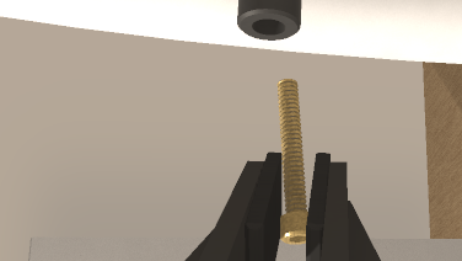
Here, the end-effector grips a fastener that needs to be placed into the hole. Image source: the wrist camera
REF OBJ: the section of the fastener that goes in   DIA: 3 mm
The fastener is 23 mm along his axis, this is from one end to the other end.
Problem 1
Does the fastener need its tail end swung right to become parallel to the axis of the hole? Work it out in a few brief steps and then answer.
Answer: Tip at (287, 83)
20 mm back along its center line: (296, 215)
If it were straight, that would be at (281, 219)
The difference has a component of 14.9 px right
At about 7.56 px/mm, that's 14.9 / 7.56 = 2.0 mm
Its tail end leans asin(2.0 / 20) = 6° that way, so its tip points left
So: No

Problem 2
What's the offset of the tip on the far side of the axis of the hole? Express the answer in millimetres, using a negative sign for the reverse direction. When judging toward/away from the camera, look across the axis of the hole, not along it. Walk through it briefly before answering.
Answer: Tip at (287, 83), hole at (268, 27)
Gap along the axis ≈ 1.7 mm
Pushed straight in, it lands at (287, 72)
Its miss has a component of 44.1 px farther from the camera
Scale that way ≈ 3.3 px/mm
Offset = 44.1 / 3.3 = 13.4 mm
So: +13.4

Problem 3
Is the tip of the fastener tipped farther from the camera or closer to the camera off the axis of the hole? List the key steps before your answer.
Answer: Tip at (287, 83)
20 mm back along its center line: (296, 215)
If it were straight, that would be at (281, 219)
The difference has a component of 3.5 px closer to the camera
At about 2.17 px/mm, that's 3.5 / 2.17 = 1.6 mm
Its tail end leans asin(1.6 / 20) = 5° that way, so its tip points farther from the camera
So: Farther
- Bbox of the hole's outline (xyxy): [251, 19, 285, 35]
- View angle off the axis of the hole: 62°
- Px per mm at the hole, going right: 7.8
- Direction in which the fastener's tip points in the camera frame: [-0.10, -0.88, 0.47]
